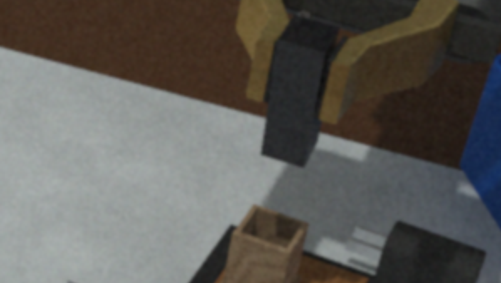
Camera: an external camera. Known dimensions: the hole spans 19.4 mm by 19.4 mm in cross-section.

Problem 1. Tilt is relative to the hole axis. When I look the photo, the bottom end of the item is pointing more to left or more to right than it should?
right

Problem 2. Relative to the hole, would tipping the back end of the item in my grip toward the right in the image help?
Yes

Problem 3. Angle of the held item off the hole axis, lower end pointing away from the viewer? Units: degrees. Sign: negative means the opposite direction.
9.1

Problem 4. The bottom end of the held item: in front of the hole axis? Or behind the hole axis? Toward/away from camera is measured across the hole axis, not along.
In front

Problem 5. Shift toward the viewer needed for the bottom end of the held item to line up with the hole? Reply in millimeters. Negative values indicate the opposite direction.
-3.8

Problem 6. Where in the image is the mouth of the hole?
(271, 227)

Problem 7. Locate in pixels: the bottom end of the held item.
(289, 148)

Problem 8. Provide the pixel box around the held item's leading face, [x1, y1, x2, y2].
[260, 128, 317, 168]

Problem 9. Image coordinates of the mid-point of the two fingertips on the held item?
(296, 82)

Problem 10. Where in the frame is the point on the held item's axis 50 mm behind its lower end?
(308, 38)

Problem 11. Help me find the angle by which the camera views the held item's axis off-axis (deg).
50.0 degrees

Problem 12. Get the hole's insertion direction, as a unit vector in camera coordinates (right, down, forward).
[-0.12, 0.78, 0.61]

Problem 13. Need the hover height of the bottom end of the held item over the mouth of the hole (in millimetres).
39.2 mm

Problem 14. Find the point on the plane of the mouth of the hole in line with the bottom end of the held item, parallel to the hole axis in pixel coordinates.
(270, 233)
